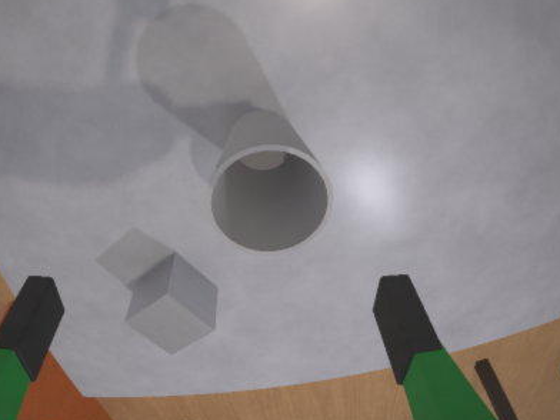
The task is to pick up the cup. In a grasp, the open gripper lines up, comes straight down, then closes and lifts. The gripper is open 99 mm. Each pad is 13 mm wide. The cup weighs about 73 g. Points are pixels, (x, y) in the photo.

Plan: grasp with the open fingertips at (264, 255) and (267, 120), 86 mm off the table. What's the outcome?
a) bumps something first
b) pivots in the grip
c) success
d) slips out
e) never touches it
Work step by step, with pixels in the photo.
Way in: clear.
The fingers overlap it by 15 mm from their tips.
Width at the pads: 77 mm
Once gripped, the pads press on it head-on.
Weight: about 73 g
Center of mass: (265, 167), 4 mm horizontally from the middle of where it's gripped
The pads can hold that.
Answer: c
